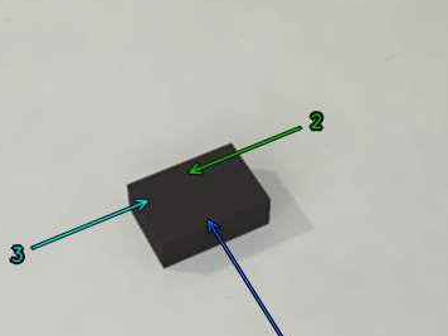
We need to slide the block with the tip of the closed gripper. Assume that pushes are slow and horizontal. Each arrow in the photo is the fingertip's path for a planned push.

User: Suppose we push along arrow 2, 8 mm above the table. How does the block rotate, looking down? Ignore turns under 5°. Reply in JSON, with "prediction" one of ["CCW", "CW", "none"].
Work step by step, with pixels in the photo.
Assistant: The push goes from (300, 127) to (190, 172).
In the photo, it goes mostly left.
The center of mass is at (198, 204).
The push's line passes above the center of mass.
Pushing left, above the center of mass, turns it counterclockwise.
Answer: {"prediction": "CCW"}
